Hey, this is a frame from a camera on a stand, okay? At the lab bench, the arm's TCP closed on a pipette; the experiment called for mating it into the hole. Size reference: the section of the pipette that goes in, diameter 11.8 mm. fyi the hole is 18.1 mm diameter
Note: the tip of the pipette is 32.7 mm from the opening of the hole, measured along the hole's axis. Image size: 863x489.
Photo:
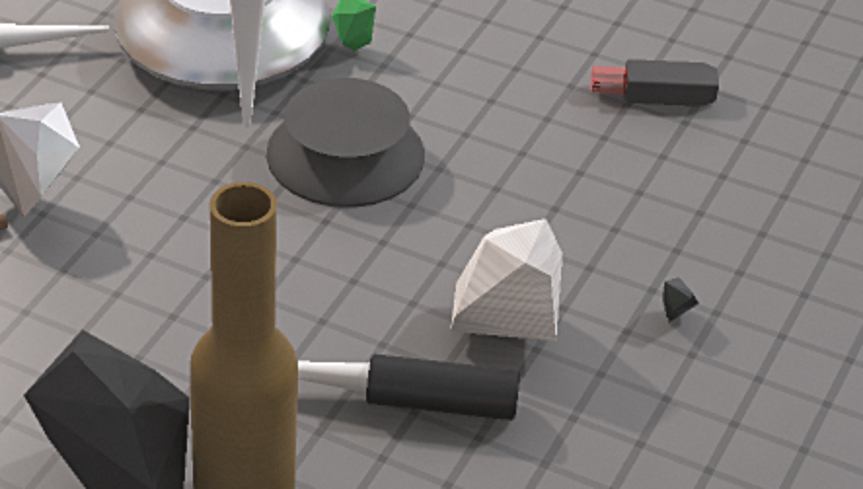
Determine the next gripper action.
It's lined up and straight, so push it straight in.
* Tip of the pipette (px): (246, 125)
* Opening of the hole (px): (243, 203)
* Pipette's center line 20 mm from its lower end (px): (247, 73)
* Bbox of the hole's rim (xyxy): [215, 185, 271, 222]
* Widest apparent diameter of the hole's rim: 56 px
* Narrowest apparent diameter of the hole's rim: 37 px
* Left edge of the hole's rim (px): (215, 203)
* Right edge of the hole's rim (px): (271, 203)
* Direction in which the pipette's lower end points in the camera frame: [0.03, 0.70, 0.71]
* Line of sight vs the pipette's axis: 52 degrees
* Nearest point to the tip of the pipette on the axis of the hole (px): (243, 124)
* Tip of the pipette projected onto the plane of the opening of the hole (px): (246, 204)
